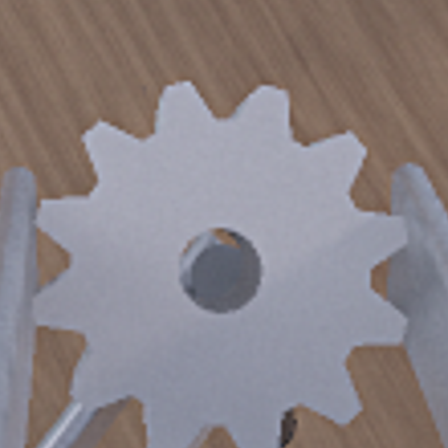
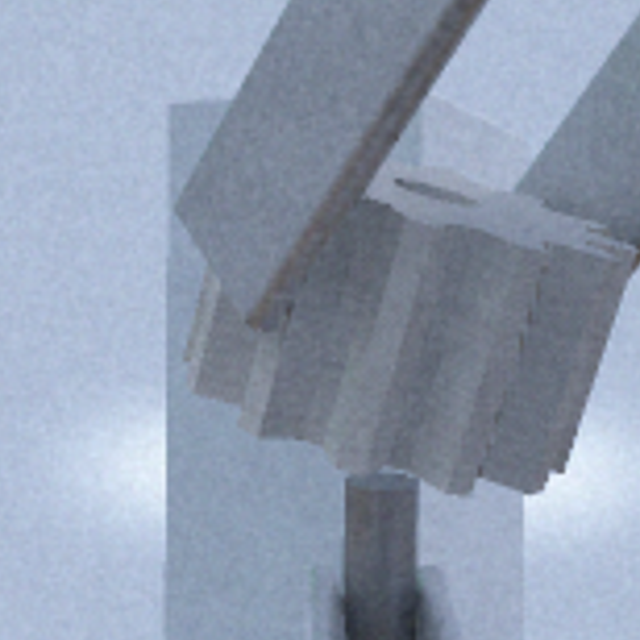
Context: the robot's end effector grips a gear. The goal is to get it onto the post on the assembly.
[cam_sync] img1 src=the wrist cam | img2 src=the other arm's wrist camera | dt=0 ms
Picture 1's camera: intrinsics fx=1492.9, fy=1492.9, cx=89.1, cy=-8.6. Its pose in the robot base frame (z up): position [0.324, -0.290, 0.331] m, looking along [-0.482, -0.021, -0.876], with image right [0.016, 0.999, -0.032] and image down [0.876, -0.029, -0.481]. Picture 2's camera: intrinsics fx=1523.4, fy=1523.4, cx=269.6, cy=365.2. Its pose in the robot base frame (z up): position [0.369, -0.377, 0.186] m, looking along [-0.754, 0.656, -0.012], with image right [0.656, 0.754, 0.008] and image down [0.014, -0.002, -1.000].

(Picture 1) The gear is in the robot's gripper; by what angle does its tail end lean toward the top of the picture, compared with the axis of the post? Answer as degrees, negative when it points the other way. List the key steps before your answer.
Leading end at (206, 261)
20 mm back along its center line: (220, 270)
If it were straight, that would be at (191, 220)
The difference has a component of 49.8 px toward the bottom of the picture
At about 10.86 px/mm, that's 49.8 / 10.86 = 4.6 mm
Its tail end leans asin(4.6 / 20) = 13° that way, so its leading end points toward the top of the picture
So: -13

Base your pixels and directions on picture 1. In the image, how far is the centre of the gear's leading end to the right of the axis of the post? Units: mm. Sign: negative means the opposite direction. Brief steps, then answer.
Leading end at (206, 261), post at (221, 274)
Gap along the axis ≈ 6.3 mm
Pushed straight on, it lands at (209, 273)
Its miss has a component of 11.5 px to the left
Scale that way ≈ 9.26 px/mm
Offset = 11.5 / 9.26 = 1.2 mm
So: -1.2

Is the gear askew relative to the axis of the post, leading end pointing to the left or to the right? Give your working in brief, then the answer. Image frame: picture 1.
Leading end at (206, 261)
20 mm back along its center line: (220, 270)
If it were straight, that would be at (191, 220)
The difference has a component of 26.2 px to the right
At about 10.94 px/mm, that's 26.2 / 10.94 = 2.4 mm
Its tail end leans asin(2.4 / 20) = 7° that way, so its leading end points to the left
So: left

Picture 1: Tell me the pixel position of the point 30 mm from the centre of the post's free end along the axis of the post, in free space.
(202, 212)

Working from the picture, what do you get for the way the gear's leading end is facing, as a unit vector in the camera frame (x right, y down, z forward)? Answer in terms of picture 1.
[0.01, 0.14, 0.99]

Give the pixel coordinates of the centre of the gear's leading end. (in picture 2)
(372, 413)

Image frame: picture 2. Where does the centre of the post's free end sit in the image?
(382, 480)

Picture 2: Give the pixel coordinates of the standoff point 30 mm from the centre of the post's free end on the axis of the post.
(390, 143)

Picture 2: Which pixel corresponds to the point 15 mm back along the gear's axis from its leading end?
(418, 252)

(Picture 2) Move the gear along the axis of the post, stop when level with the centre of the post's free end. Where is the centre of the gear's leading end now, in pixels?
(370, 482)

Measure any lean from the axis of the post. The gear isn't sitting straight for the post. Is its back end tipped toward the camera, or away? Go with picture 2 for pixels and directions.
Toward
